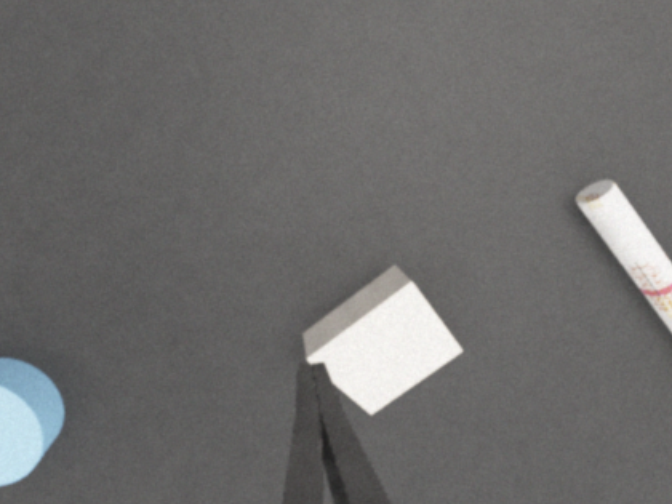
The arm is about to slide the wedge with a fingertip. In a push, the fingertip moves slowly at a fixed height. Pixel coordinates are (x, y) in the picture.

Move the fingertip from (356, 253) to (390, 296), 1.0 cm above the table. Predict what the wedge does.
It slides, and turns clockwise by about 20° (seen from above).
